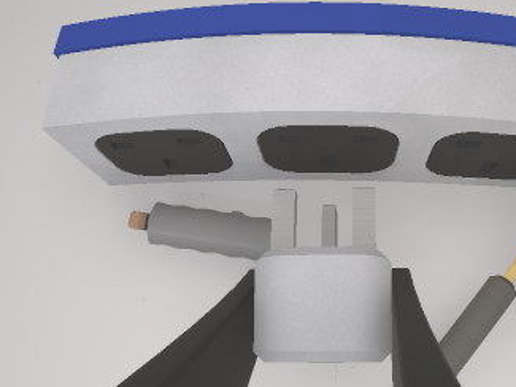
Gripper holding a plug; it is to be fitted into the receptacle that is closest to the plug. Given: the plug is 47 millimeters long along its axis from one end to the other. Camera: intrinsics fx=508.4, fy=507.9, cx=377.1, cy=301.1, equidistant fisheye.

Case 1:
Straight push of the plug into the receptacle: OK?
No. Turn the plug 4° clockwise, as seen from its back end. Then push it straight in.

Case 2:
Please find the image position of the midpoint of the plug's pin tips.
[327, 200]

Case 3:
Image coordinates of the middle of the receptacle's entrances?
[328, 152]

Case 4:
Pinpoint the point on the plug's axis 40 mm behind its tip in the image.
[326, 336]

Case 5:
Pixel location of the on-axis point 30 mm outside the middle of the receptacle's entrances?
[325, 247]

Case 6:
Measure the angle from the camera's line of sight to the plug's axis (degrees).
72°

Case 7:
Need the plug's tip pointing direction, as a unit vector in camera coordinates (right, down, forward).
[-0.01, -0.99, 0.12]

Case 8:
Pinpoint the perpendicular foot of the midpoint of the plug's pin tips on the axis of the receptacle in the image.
[327, 199]
